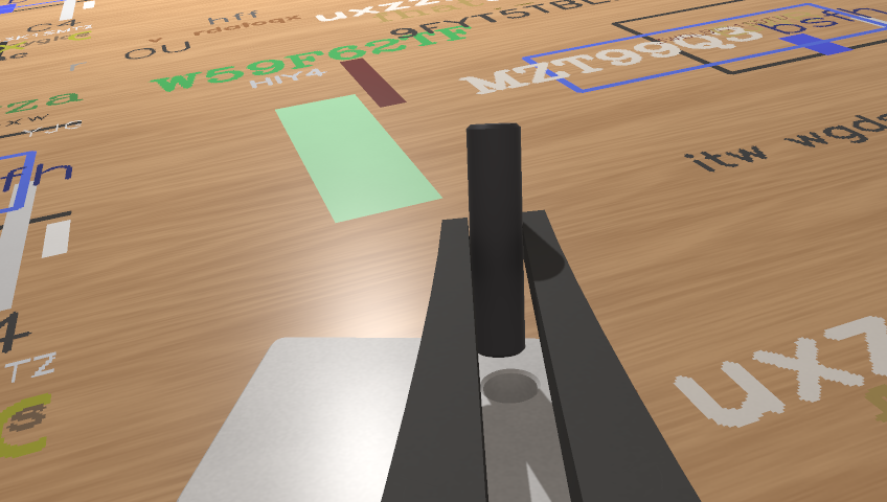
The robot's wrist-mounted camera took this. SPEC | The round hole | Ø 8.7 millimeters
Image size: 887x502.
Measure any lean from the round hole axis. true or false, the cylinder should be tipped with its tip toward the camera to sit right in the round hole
false

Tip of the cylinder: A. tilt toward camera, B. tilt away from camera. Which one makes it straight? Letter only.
B

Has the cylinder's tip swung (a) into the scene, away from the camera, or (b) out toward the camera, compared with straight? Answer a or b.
b

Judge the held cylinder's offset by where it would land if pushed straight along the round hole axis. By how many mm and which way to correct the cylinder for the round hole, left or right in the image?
1.5 mm right

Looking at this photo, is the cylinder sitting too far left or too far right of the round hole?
It's sitting too far left.

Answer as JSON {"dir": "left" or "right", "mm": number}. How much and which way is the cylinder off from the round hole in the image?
{"dir": "left", "mm": 1.5}

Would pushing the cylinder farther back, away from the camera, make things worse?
Yes

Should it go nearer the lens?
Yes
